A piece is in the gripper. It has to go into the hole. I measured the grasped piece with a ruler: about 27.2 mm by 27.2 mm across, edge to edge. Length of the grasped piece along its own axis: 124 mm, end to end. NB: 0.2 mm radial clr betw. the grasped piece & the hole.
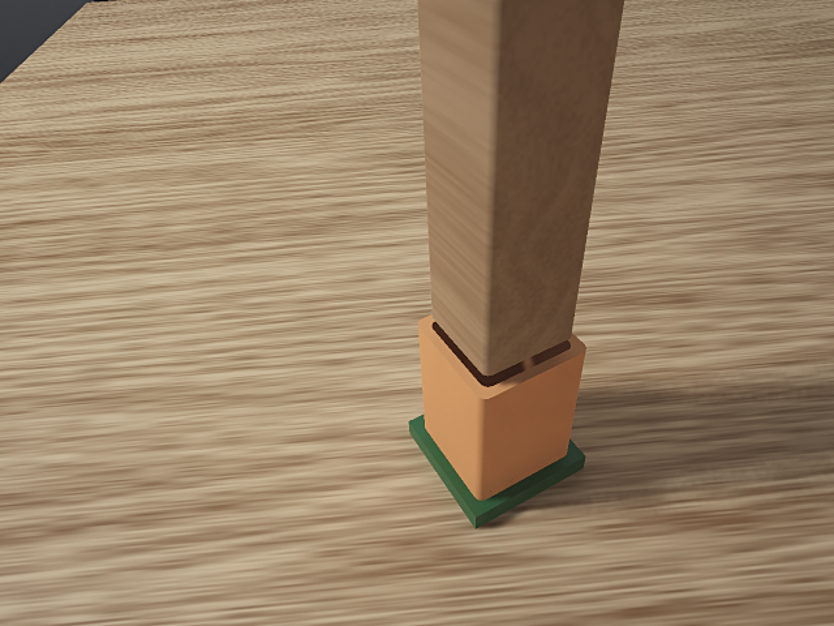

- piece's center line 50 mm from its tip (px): [508, 156]
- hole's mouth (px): [499, 335]
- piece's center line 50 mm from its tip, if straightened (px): [508, 156]
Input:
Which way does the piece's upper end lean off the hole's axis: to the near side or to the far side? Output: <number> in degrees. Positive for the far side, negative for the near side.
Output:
0
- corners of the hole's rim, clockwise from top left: [428, 324], [511, 288], [574, 346], [485, 389]
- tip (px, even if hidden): [499, 328]
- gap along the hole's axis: 0.3 cm
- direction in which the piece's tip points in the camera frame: [0.05, 0.74, 0.67]
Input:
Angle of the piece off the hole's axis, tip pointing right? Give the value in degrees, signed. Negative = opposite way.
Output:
0
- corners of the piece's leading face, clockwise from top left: [435, 318], [510, 286], [567, 338], [486, 376]
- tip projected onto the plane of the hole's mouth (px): [499, 335]
